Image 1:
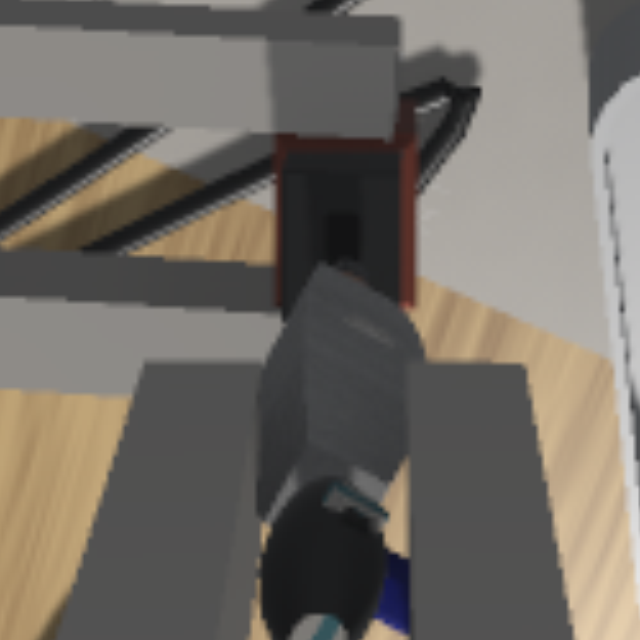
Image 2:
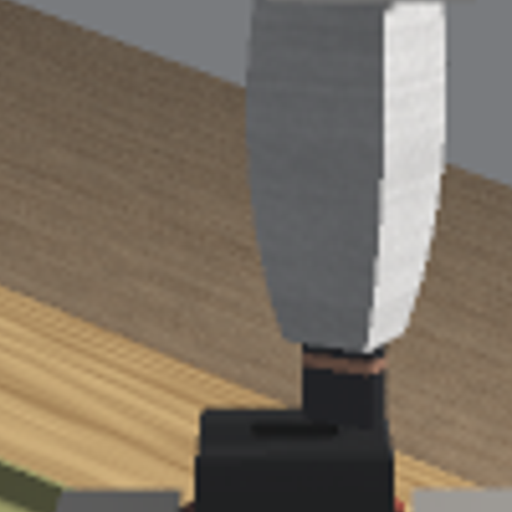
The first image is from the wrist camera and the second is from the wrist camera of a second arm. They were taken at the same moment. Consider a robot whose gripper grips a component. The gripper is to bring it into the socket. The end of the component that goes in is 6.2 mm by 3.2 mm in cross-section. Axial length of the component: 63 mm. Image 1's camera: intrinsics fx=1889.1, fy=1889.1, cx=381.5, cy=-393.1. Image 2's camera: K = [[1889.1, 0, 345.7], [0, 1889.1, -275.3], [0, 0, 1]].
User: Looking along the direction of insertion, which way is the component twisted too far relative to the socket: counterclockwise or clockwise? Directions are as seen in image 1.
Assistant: clockwise
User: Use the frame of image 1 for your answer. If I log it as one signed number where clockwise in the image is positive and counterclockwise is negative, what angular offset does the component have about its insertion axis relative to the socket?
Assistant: 28°
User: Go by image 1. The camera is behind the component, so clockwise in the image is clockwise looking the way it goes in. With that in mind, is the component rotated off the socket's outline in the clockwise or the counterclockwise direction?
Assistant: It's rotated off in the clockwise direction.
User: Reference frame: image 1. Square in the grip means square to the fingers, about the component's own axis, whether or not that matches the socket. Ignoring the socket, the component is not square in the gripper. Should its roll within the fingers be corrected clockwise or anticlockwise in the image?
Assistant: Anticlockwise
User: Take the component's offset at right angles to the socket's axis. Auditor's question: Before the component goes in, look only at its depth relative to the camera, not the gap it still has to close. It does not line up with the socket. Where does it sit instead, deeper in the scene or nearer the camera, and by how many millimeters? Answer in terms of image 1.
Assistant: Deeper in the scene, 3.8 mm
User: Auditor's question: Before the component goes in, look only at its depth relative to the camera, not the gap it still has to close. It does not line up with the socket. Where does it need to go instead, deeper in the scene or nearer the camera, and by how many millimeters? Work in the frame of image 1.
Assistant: Nearer the camera, 3.8 mm
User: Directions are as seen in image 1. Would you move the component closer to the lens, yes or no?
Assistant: Yes
